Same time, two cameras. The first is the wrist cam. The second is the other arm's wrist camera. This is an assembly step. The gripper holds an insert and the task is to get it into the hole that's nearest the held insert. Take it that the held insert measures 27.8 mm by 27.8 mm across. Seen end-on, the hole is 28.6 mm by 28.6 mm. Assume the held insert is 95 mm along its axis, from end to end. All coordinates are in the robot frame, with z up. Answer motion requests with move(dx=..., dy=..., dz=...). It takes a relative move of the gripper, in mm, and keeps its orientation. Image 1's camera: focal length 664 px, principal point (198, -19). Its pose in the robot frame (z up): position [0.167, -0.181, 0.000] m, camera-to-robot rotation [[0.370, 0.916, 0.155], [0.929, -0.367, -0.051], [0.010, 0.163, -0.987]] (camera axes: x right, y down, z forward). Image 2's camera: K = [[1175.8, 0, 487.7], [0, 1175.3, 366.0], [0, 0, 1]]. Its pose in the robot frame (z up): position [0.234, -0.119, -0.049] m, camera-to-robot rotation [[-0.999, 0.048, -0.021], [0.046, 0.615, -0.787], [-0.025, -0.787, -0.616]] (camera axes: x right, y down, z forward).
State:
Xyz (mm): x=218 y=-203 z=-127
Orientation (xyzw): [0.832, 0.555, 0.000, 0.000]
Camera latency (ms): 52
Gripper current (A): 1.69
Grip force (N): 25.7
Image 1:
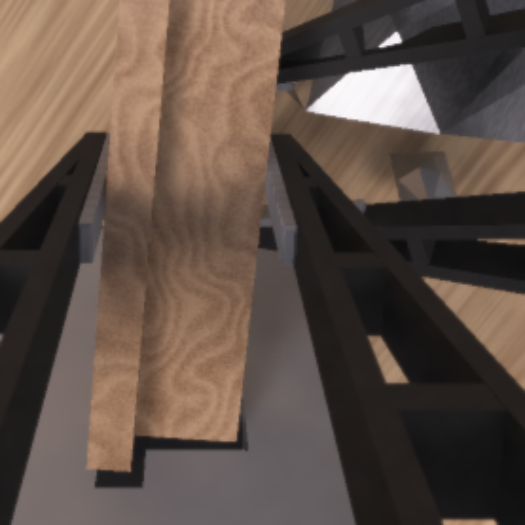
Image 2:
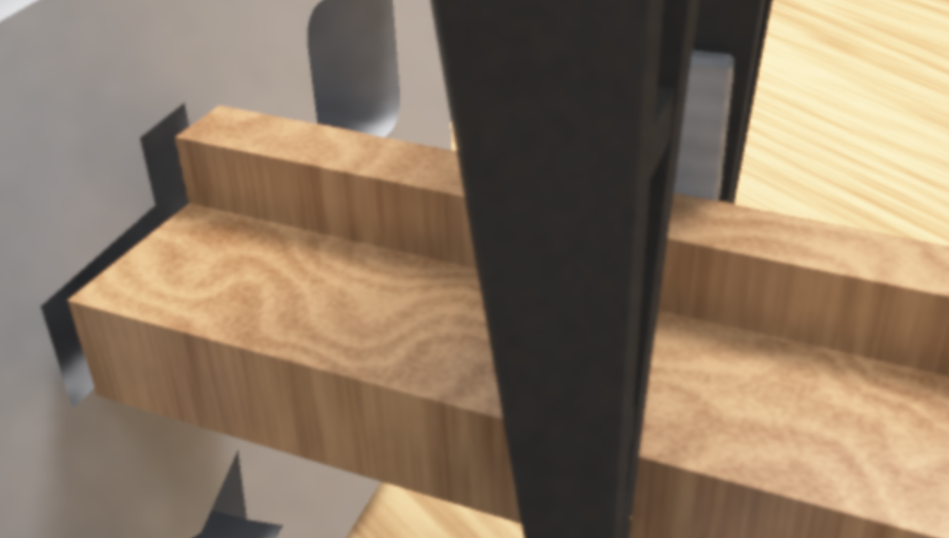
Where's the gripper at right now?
x=218 y=-203 z=-127
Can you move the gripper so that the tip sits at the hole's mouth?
move(dx=2, dy=1, dz=0)
